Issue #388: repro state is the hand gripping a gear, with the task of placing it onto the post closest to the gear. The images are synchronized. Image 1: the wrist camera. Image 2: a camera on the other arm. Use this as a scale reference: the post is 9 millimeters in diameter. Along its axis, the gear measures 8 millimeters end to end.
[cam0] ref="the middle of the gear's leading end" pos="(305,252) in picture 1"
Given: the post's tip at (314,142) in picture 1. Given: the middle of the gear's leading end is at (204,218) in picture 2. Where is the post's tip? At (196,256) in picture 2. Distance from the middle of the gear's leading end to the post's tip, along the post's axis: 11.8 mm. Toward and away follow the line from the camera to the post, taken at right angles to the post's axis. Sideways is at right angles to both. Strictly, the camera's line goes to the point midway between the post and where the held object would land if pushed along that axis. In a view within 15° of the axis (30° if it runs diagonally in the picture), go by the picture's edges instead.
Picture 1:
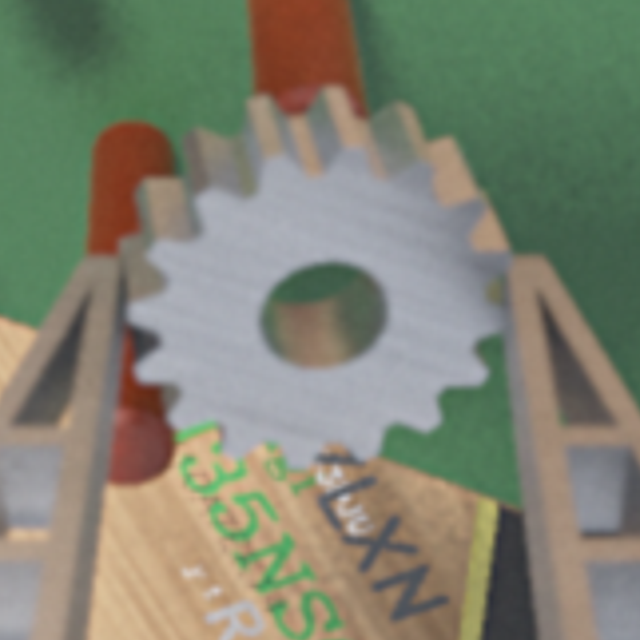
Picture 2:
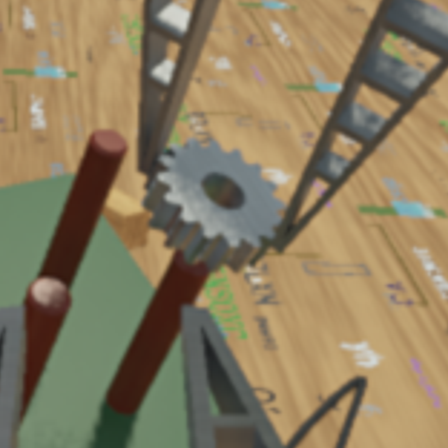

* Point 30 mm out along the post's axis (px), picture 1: (343,376)
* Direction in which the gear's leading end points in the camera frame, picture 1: [-0.17, -0.56, 0.81]
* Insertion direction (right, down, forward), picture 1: [-0.06, -0.58, 0.81]
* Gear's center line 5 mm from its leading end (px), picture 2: (216,202)
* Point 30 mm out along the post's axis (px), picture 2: (250,149)
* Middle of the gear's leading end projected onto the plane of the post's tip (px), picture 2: (184,258)
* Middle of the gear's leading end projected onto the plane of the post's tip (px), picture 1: (296,169)

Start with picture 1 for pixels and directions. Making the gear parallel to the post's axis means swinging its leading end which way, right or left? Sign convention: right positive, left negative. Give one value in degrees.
6

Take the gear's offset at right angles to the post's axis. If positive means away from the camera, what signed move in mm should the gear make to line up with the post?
-2 mm

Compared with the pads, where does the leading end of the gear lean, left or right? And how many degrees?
10° left

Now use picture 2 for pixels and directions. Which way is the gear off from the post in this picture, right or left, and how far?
Left, 2 mm

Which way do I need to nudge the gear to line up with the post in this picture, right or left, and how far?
Right, 2 mm
